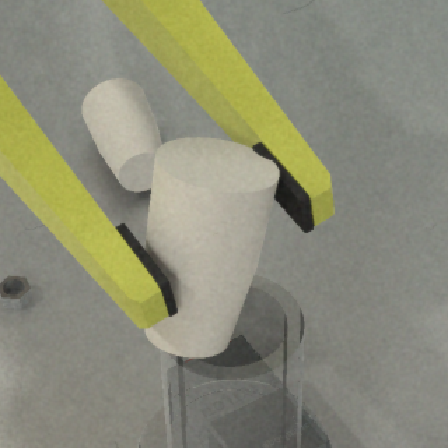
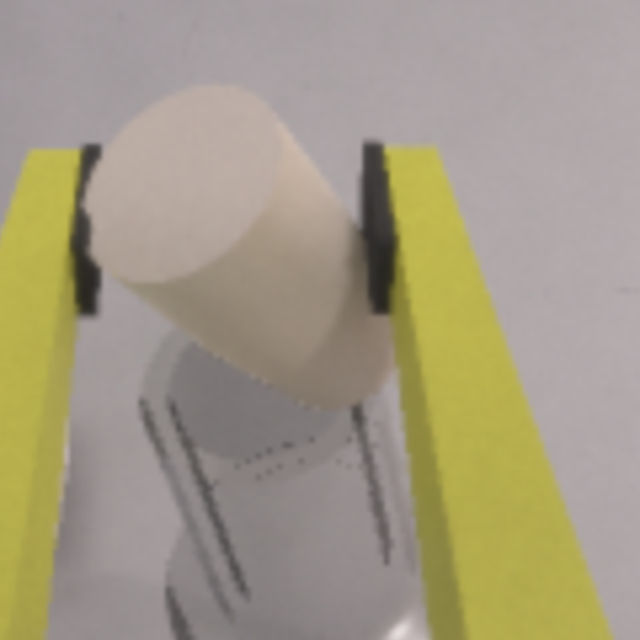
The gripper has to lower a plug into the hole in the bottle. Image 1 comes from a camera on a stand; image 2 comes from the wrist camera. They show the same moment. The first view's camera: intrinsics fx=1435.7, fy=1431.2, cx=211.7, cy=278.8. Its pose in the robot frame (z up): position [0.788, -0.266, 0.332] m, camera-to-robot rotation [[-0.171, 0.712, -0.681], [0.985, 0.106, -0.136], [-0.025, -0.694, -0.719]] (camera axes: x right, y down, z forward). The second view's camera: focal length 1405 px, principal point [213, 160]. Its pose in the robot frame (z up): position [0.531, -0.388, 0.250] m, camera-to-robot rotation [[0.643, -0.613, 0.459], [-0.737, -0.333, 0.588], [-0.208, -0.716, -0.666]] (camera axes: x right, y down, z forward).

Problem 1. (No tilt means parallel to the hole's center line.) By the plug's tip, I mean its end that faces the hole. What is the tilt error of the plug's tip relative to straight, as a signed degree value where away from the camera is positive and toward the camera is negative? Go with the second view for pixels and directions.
+5.8°
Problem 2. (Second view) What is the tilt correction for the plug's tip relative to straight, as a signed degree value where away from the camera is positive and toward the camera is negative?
-5.8°
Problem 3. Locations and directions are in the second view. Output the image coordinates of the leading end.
[340, 344]
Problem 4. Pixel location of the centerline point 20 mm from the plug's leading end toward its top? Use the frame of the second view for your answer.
[261, 263]
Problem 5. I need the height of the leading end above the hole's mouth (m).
0.004
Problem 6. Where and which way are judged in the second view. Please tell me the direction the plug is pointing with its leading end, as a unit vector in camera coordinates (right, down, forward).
[0.49, 0.53, 0.69]
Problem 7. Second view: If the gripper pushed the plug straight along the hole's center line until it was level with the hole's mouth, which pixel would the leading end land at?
[345, 364]
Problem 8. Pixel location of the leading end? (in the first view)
[187, 334]
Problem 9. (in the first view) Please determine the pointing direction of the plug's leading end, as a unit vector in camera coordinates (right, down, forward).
[-0.16, 0.86, 0.48]
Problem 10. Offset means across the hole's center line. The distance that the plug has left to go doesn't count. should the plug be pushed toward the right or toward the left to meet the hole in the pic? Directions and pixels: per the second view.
toward the left
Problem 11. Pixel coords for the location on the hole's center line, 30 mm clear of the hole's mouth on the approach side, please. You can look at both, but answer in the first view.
[228, 216]
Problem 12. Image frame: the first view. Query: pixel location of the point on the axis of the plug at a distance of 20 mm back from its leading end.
[202, 246]
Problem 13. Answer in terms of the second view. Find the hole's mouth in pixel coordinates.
[258, 381]
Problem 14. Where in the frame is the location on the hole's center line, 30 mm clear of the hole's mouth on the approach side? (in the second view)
[206, 209]
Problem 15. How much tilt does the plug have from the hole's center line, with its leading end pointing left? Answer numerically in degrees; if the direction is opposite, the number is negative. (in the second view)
-18.9
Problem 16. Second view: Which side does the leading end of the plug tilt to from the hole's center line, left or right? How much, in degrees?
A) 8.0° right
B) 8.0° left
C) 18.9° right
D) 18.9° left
C
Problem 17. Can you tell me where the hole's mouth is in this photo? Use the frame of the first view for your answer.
[231, 324]
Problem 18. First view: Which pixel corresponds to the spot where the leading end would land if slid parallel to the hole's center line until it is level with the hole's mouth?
[187, 347]
